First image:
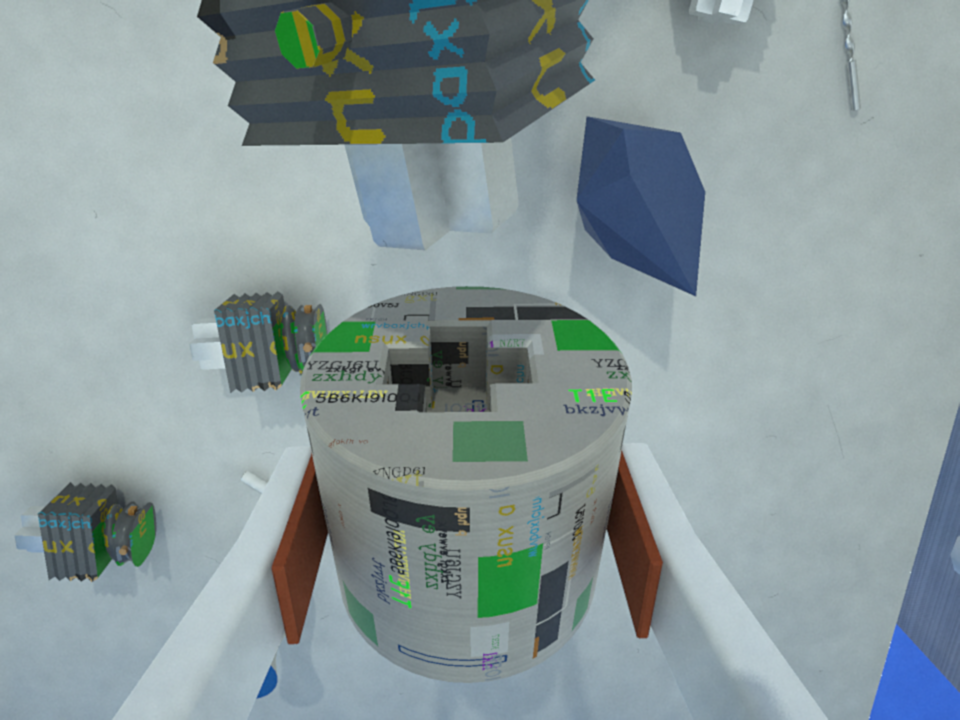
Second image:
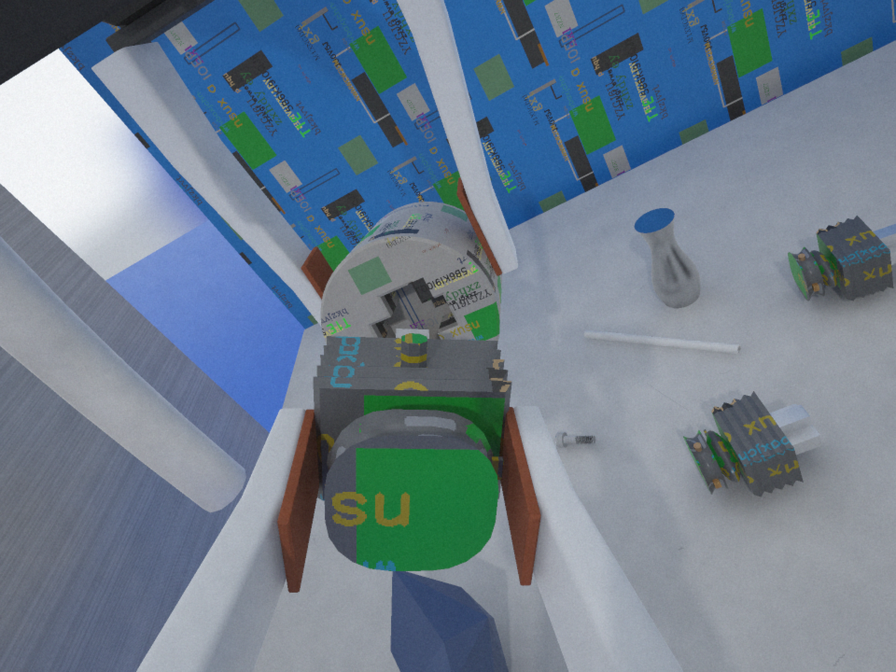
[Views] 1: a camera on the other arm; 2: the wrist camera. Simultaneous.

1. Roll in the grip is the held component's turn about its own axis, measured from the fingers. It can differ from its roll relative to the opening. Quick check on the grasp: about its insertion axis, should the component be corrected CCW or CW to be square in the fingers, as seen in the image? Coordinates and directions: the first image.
CCW
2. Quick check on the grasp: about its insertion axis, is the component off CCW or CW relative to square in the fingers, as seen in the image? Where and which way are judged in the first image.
CW
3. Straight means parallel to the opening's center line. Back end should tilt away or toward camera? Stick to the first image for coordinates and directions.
toward
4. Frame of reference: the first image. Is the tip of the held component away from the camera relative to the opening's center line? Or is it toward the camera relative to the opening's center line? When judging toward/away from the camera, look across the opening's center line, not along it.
away
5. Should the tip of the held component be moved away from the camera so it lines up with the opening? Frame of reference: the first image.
no
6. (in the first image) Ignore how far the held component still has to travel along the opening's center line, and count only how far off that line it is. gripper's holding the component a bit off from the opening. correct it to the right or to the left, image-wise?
to the right
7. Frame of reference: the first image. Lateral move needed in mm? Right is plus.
2.5 mm
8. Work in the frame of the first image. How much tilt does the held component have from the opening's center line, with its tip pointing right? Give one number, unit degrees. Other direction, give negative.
9
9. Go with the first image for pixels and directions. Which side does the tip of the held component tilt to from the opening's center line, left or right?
right
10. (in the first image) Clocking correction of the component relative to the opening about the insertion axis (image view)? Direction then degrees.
CCW 29 deg
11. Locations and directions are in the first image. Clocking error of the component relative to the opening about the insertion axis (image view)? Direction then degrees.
CW 29 deg
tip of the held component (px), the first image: [440, 219]
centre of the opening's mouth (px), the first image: [457, 361]
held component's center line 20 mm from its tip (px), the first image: [417, 96]
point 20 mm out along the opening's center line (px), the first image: [456, 269]
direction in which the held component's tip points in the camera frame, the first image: [0.15, 0.83, 0.54]
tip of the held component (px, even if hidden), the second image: [411, 366]
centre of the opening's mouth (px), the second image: [414, 326]
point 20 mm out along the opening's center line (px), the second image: [404, 350]
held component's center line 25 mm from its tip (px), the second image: [411, 407]
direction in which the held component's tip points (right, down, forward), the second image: [-0.06, -0.39, 0.92]
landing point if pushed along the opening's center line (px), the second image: [423, 329]
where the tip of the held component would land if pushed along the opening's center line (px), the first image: [445, 353]
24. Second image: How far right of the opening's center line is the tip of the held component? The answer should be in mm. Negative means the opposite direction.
3.6
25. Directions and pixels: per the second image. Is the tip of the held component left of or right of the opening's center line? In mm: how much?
right, 3.6 mm
